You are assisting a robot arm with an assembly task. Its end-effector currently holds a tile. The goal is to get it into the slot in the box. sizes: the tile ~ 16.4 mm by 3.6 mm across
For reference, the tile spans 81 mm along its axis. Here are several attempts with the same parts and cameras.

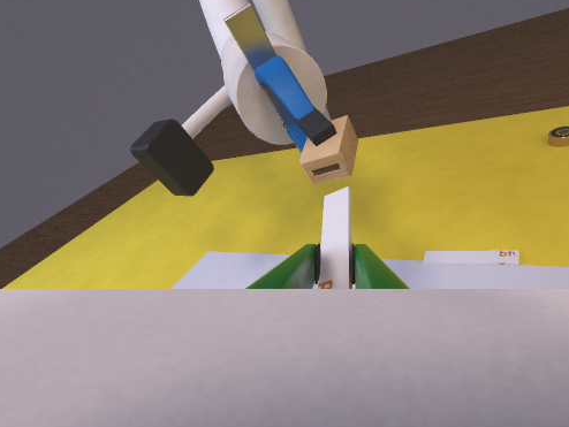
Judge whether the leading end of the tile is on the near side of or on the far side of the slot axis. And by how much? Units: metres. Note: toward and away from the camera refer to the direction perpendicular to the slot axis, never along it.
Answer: far side, 0.0134 m
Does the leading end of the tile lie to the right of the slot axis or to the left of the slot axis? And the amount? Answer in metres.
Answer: right, 0.0096 m
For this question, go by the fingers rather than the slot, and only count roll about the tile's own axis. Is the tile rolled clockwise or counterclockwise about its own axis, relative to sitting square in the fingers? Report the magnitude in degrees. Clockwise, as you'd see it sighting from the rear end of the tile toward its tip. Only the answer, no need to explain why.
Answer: counterclockwise, 27 degrees
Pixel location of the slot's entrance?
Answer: [326, 170]
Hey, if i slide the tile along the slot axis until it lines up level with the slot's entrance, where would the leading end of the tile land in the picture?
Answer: [337, 191]
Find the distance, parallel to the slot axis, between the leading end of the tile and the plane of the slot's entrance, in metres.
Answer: 0.0012 m

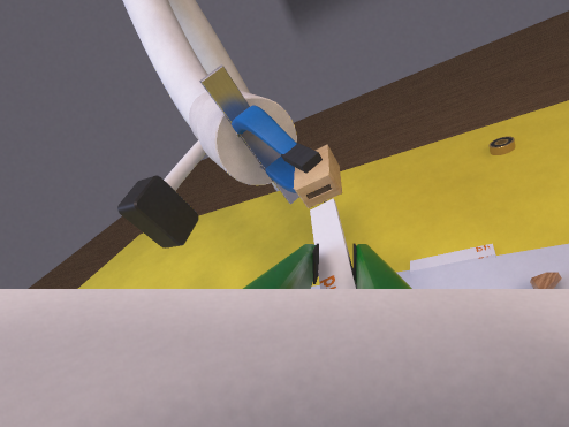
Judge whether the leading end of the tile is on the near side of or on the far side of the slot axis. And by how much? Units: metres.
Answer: far side, 0.0041 m
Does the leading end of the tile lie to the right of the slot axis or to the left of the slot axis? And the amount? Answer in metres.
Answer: right, 0.0022 m
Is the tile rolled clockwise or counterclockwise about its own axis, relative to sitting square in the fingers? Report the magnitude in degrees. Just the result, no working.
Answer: counterclockwise, 25 degrees
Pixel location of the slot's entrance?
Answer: [319, 192]
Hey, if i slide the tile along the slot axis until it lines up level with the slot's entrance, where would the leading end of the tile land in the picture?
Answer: [322, 197]
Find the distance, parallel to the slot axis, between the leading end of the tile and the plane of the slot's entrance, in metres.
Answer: 0.0093 m

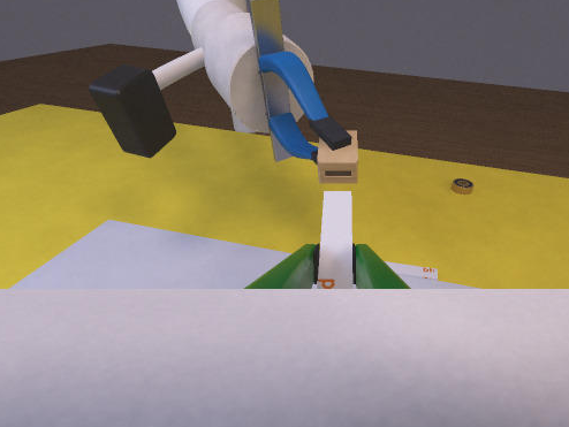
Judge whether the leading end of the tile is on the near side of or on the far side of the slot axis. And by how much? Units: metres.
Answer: 0.0000 m
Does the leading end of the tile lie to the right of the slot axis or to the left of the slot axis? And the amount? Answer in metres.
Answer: 0.0000 m
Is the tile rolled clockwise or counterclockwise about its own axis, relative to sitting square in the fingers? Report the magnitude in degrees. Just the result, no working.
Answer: 0 degrees
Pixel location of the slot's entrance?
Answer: [338, 173]
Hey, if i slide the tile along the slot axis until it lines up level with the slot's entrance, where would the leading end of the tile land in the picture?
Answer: [338, 173]
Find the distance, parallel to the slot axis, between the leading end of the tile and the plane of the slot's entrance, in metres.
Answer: 0.0194 m

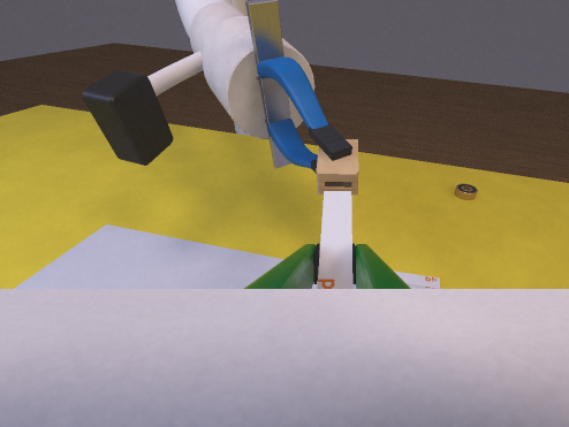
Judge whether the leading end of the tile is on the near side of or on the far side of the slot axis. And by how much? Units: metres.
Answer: 0.0000 m
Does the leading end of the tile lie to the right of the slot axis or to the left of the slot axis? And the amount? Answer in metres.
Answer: 0.0000 m
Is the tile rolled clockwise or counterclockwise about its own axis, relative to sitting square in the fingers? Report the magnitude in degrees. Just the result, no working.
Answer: 0 degrees
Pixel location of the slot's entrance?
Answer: [338, 185]
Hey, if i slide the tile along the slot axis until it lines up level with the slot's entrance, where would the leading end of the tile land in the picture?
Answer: [338, 185]
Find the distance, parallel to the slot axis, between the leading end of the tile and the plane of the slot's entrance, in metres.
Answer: 0.0078 m

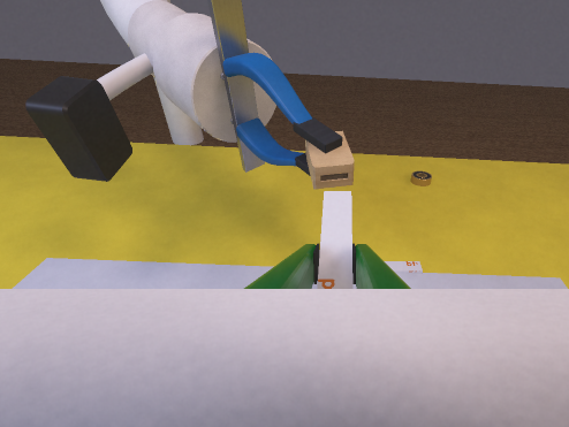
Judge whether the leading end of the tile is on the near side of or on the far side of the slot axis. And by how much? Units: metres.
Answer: far side, 0.0043 m
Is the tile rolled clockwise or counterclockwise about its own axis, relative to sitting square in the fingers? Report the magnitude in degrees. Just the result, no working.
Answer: 0 degrees
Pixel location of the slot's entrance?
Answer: [334, 177]
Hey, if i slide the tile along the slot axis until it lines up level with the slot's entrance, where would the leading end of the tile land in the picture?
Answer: [334, 183]
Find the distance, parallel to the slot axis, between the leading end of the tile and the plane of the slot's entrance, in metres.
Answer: 0.0100 m

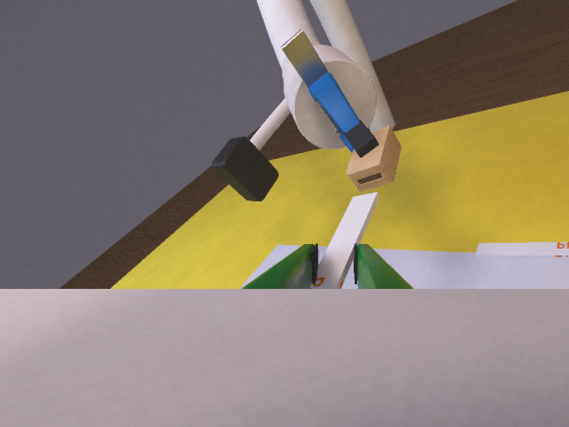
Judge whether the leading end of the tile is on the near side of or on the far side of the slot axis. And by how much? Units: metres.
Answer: near side, 0.0026 m
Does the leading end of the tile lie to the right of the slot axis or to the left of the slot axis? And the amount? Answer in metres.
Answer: right, 0.0008 m
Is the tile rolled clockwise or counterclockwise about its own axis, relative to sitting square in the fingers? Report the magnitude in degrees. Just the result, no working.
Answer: counterclockwise, 26 degrees
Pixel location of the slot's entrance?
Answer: [369, 179]
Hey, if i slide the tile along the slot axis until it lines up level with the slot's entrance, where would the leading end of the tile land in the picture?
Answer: [371, 176]
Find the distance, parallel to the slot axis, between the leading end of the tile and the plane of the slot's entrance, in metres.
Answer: 0.0176 m

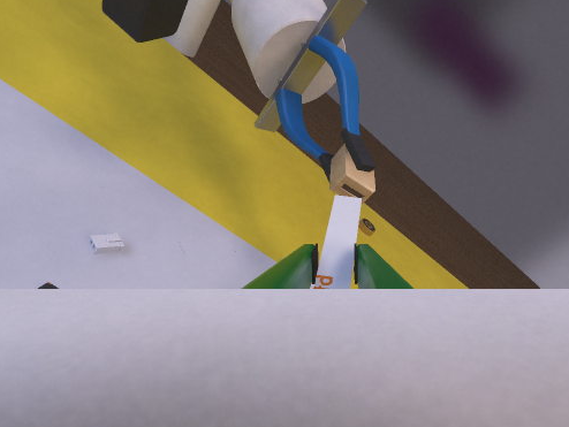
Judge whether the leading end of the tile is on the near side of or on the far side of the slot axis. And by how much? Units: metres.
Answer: near side, 0.0103 m
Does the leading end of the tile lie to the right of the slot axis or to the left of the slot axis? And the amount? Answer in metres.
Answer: left, 0.0028 m
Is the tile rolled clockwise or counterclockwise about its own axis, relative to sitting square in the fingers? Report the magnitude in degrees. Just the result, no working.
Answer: clockwise, 4 degrees
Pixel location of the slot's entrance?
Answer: [352, 192]
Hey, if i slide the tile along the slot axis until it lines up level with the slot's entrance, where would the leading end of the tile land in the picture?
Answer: [348, 179]
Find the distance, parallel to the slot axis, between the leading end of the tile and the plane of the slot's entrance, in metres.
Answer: 0.0194 m

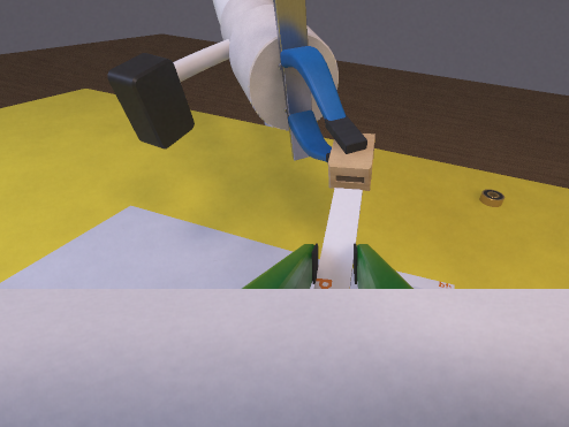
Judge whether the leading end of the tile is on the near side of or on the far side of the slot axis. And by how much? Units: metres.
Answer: far side, 0.0042 m
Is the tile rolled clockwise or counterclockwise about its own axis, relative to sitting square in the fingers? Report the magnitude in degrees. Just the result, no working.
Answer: 0 degrees
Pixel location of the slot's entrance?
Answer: [349, 179]
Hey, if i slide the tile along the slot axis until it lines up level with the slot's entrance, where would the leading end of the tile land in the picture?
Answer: [349, 185]
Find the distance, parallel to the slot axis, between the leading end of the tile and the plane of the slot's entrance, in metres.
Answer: 0.0055 m
